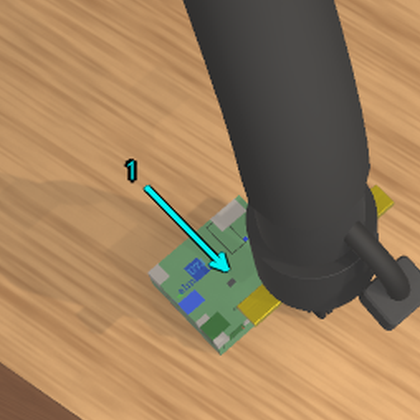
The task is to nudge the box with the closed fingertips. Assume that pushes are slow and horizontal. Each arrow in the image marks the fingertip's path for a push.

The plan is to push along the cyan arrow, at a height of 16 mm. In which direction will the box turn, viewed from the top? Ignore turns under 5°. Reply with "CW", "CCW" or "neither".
neither
